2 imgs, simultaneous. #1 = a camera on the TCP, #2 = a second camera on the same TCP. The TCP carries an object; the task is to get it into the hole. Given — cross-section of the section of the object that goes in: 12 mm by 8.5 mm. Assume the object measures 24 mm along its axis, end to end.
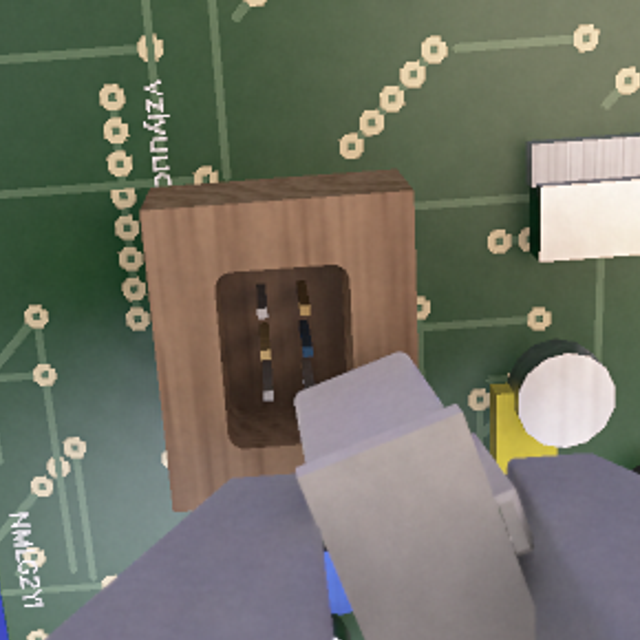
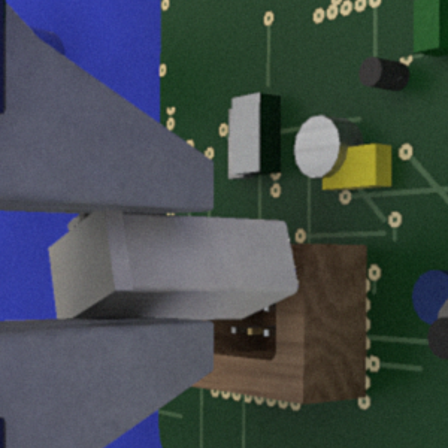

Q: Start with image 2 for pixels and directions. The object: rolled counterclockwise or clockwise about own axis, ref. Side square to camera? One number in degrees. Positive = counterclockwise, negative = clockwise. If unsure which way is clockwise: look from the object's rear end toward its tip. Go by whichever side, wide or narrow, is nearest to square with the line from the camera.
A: 19
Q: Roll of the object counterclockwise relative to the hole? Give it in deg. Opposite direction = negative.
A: 18
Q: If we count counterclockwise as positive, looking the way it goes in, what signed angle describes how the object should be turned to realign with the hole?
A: -18°
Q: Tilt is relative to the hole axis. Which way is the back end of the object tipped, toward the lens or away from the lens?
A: Away from the lens
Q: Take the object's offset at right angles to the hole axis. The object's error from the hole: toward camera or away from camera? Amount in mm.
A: Toward camera, 6.6 mm.
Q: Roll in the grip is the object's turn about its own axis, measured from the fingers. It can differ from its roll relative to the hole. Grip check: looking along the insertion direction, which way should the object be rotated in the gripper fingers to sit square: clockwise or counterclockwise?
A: Clockwise
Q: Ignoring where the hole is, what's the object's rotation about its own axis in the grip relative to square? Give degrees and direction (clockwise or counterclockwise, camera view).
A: 18° counterclockwise
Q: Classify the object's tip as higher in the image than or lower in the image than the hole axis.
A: higher
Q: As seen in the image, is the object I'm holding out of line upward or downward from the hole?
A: upward
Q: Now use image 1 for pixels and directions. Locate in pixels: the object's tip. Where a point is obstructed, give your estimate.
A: (379, 449)
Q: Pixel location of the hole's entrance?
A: (287, 359)
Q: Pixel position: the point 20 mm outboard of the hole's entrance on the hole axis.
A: (297, 458)
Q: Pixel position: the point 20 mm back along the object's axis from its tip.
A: (416, 539)
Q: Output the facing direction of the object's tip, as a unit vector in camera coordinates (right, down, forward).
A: [-0.02, -0.31, 0.95]
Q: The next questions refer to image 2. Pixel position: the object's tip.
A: (262, 271)
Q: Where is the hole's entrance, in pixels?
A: (240, 319)
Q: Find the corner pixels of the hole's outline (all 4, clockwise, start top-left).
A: (207, 281), (276, 282), (276, 361), (207, 353)
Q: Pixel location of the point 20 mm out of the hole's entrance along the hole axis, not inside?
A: (103, 324)
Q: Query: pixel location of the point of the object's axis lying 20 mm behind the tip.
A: (110, 268)
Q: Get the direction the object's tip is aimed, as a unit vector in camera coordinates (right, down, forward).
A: [0.86, 0.02, 0.51]
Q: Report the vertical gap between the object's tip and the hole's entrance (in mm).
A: 2.2 mm
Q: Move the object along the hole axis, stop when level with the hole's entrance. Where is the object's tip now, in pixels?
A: (276, 271)
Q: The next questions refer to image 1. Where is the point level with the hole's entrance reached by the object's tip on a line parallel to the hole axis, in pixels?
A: (376, 439)
